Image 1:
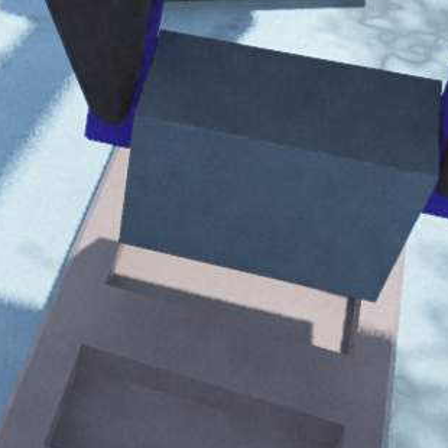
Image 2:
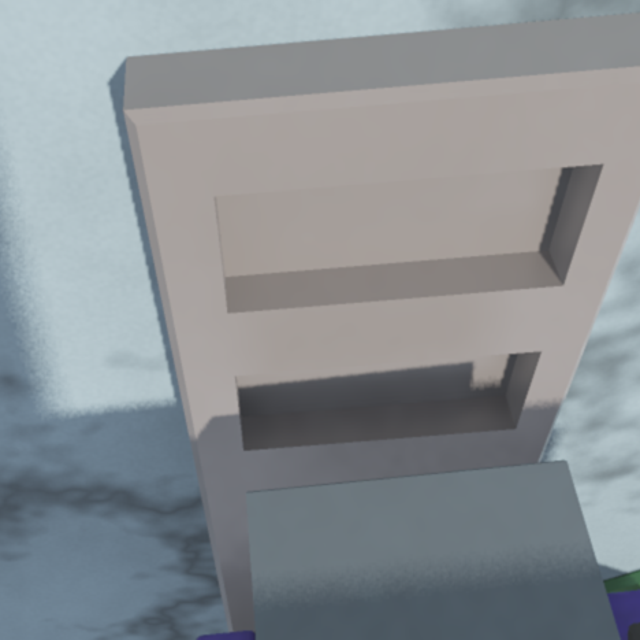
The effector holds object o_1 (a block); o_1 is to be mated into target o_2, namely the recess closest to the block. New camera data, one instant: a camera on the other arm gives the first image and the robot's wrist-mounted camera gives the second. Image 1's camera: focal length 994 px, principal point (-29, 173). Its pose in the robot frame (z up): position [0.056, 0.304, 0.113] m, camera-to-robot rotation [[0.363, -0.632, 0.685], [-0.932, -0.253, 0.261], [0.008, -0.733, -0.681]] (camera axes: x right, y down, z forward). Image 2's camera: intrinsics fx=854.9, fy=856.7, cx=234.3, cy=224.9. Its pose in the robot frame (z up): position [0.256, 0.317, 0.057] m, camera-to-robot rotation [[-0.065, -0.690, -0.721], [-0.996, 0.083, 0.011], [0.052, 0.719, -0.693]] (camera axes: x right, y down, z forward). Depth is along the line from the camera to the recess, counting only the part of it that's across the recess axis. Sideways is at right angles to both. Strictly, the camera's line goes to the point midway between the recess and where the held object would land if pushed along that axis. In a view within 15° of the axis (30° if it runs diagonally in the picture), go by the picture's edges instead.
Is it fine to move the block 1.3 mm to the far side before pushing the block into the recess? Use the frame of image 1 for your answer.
No. Tilt the block's tail end 8° to the far side, pivoting on its leading end. Twist it 3° clockwise, as seen from its tail end. Then make that move, and push it straight in.
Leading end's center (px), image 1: (251, 227)
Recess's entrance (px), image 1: (236, 276)
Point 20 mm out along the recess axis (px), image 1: (264, 179)
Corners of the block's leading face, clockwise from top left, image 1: (141, 159), (382, 210), (374, 303), (118, 243)
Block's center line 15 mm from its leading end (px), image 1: (271, 158)
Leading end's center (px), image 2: (401, 499)
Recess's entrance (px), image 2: (383, 404)
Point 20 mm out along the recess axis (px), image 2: (415, 564)
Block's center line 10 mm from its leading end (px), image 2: (417, 590)
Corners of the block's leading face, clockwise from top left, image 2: (245, 491), (566, 458), (539, 506), (258, 533)
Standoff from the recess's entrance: 11.9 mm
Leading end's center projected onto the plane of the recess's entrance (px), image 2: (383, 409)
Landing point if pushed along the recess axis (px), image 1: (235, 282)

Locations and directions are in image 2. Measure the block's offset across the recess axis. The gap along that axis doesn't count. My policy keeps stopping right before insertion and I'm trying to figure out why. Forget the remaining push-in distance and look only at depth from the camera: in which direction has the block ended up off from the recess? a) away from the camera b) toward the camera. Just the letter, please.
a

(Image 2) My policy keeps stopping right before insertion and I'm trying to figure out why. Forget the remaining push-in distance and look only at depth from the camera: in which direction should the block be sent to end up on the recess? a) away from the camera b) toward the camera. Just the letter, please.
b
